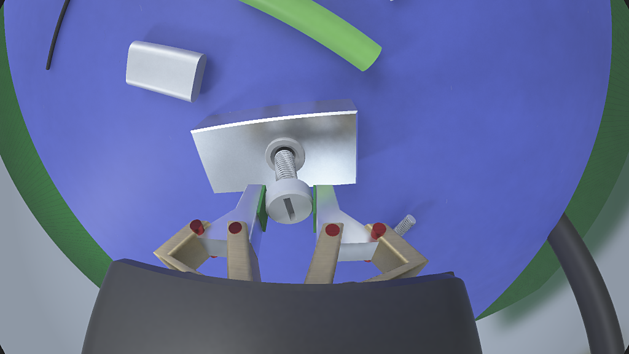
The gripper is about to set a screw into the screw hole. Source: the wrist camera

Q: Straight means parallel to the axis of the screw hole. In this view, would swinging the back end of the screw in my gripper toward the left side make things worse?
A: No
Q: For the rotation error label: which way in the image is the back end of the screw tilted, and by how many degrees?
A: Right, 10°
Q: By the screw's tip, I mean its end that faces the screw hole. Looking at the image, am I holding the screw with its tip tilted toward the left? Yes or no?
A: Yes
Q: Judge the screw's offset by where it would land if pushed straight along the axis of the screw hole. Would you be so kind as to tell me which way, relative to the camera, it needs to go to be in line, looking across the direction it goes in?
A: Away from the camera
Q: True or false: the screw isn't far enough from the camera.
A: True
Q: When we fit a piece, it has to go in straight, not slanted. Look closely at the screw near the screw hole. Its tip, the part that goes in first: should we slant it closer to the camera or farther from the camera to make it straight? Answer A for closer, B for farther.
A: B
